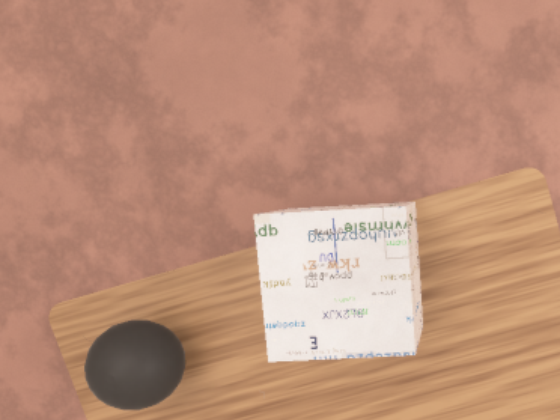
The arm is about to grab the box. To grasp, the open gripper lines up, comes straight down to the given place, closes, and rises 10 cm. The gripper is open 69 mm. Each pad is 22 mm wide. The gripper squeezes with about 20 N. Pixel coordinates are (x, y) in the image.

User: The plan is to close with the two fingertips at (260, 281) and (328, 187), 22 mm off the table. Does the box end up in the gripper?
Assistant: No.
